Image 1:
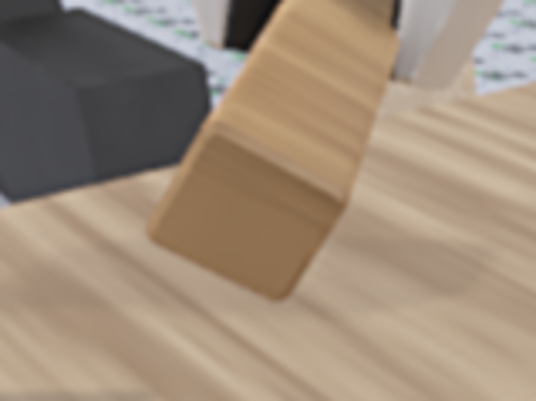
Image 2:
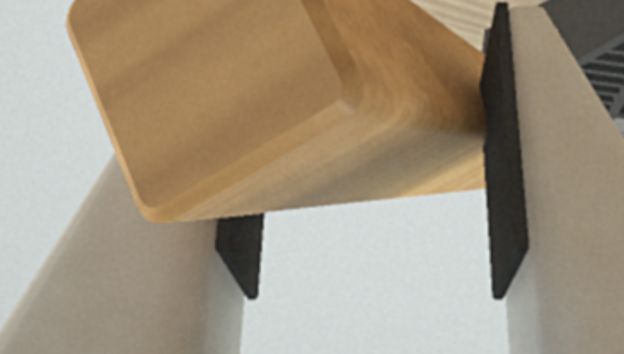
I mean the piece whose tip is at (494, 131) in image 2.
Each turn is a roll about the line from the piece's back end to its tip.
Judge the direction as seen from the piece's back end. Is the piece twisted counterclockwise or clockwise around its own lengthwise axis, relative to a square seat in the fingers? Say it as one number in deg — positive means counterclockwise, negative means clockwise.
+28
